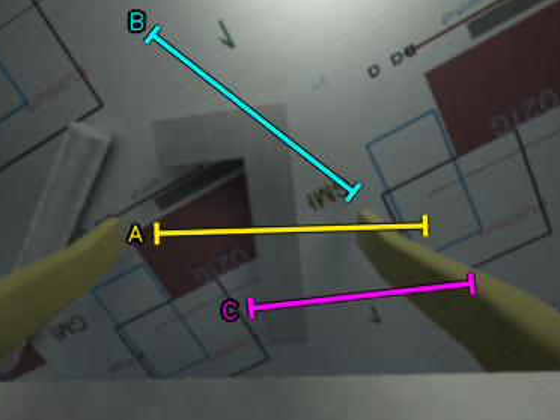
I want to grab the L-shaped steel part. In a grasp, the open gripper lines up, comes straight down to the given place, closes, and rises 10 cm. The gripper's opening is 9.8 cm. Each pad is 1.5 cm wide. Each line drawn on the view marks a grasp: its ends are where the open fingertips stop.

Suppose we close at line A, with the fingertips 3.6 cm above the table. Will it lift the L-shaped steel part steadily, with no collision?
No
